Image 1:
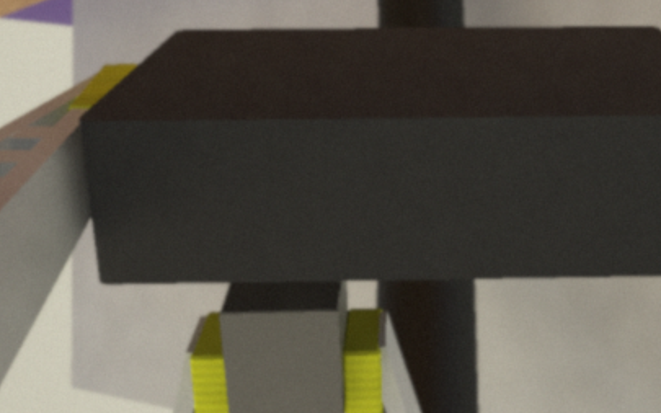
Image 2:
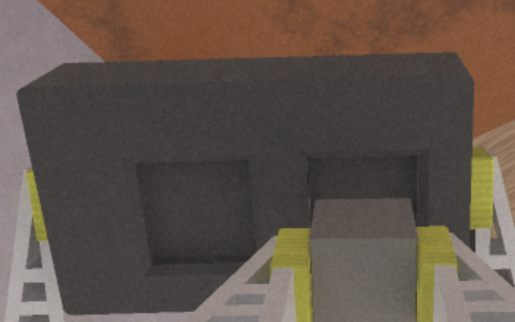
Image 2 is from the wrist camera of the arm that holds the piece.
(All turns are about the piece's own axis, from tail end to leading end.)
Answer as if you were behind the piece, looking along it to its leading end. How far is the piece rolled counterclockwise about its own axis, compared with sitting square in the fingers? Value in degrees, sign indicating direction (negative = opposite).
0
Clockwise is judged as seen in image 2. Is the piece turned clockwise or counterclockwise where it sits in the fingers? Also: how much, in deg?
0°
